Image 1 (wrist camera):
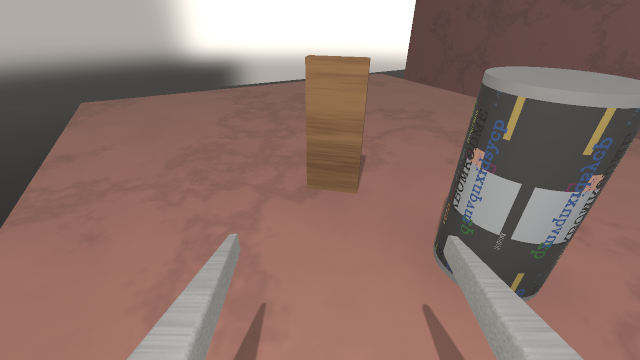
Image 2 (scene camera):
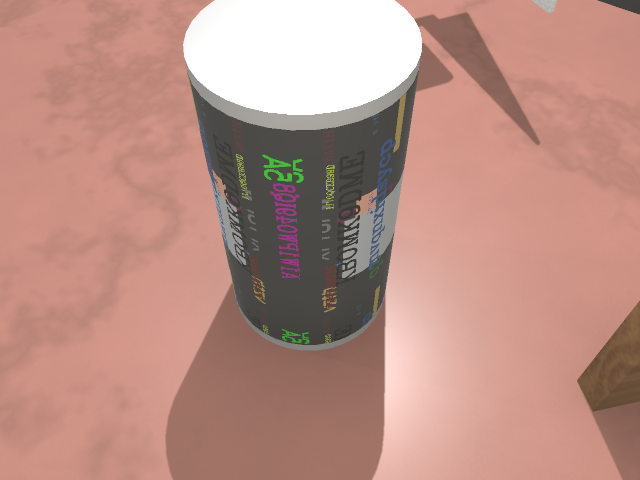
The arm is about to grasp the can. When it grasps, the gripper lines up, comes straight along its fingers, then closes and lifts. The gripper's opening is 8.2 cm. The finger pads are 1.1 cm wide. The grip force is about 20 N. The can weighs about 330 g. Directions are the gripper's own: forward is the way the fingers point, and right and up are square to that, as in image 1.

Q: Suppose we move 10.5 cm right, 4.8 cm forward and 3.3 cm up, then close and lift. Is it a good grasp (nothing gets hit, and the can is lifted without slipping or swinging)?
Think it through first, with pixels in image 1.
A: Open fingertips: (471, 124) and (639, 126)
Their height above the table: 10.1 cm
Way in: clear.
The fingers overlap it by 2.5 cm from their tips.
Width at the pads: 6.3 cm
Once gripped, the pads press on it about 15° from head-on.
Weight: about 330 g
Center of mass: (515, 187)
The pads can hold that.
Answer: Yes

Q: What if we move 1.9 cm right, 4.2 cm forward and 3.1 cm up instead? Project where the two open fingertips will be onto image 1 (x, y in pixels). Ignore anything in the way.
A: (293, 130) and (467, 131)

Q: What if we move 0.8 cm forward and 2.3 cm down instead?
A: (249, 266) and (427, 268)
